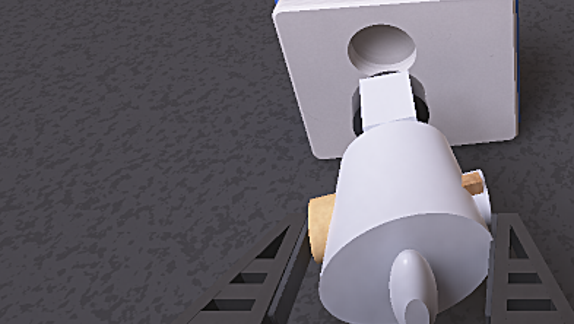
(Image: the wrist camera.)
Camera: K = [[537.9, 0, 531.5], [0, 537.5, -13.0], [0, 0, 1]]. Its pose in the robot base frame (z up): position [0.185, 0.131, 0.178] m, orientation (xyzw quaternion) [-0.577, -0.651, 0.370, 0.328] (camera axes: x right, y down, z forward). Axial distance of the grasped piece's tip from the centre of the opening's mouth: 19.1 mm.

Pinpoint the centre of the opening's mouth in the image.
(382, 51)
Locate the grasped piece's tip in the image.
(388, 97)
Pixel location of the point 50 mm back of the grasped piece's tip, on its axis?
(407, 245)
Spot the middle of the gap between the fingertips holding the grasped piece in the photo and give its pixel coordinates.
(405, 223)
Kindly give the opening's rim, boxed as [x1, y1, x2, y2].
[347, 24, 416, 77]
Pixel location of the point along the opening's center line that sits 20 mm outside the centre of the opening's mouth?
(375, 93)
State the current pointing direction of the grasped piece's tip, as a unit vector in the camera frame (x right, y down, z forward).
[-0.30, -0.49, 0.82]
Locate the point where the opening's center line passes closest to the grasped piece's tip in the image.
(376, 91)
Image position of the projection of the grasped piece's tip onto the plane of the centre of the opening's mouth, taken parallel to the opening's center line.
(393, 58)
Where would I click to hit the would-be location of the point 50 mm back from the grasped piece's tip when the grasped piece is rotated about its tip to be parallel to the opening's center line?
(368, 253)
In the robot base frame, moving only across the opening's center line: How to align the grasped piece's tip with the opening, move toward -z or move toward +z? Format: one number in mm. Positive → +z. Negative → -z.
3.0
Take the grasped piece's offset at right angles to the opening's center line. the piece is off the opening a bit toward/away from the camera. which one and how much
away, 2.1 mm
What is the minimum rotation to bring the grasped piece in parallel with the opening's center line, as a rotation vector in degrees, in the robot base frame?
[0, 0, -10]
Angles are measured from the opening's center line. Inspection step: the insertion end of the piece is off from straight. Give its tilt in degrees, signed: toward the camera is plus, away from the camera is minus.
-2°
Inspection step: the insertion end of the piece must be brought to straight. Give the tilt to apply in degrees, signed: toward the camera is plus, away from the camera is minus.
2°
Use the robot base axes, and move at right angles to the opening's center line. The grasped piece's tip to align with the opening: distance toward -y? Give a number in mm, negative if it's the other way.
3.2
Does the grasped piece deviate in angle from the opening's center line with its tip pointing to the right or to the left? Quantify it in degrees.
left, 9°
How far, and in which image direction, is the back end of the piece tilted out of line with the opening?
9° to the right
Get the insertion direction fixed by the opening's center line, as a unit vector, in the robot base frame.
[-0.97, -0.26, 0.00]
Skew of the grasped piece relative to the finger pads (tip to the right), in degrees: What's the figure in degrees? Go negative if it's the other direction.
-18
